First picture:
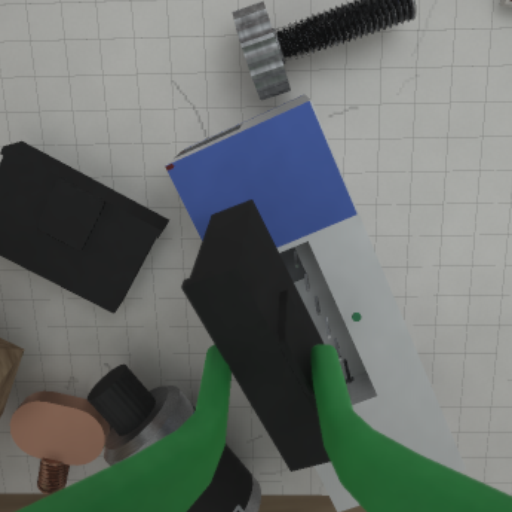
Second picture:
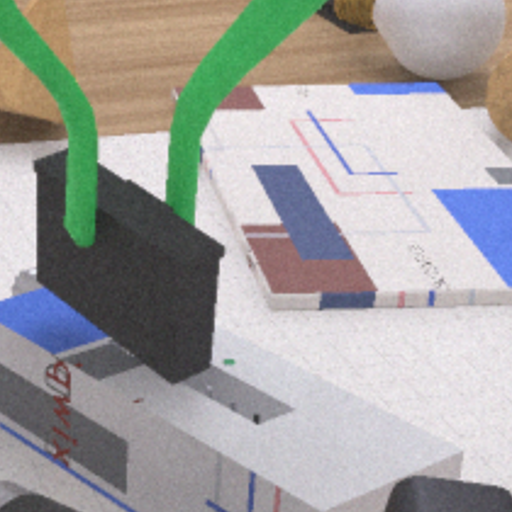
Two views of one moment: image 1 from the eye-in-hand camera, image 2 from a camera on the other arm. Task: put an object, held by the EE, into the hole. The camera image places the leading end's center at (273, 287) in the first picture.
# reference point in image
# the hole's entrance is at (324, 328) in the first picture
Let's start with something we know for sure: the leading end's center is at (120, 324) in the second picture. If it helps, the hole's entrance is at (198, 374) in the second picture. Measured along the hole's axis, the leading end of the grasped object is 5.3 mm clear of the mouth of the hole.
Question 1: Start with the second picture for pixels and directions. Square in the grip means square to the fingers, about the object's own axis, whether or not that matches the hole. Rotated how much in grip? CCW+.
+24°

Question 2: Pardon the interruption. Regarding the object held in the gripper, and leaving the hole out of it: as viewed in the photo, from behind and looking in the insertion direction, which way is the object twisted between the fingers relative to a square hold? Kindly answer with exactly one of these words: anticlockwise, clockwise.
anticlockwise

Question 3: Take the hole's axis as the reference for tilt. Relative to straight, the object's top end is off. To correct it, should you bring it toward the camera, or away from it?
away

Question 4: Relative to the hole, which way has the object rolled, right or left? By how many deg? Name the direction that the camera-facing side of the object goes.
0°

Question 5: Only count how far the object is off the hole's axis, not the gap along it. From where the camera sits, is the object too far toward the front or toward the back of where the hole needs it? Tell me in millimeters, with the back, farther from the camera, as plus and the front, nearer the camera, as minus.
+8.0 mm

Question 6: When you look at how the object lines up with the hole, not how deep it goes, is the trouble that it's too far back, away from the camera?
Yes

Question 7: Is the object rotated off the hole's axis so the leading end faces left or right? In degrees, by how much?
1° left
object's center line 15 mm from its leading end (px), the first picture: (269, 336)
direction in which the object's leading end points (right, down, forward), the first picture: [0.07, -0.41, 0.91]
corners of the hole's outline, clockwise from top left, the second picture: (107, 341), (145, 328), (296, 409), (257, 424)
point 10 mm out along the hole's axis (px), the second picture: (200, 322)
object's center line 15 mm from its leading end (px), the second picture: (123, 253)
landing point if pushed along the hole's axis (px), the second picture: (119, 350)
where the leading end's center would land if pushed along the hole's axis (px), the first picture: (274, 277)

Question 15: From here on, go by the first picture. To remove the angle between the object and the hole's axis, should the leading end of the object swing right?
no

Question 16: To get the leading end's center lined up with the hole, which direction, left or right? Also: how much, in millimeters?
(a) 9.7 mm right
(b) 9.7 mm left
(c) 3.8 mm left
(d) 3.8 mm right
a
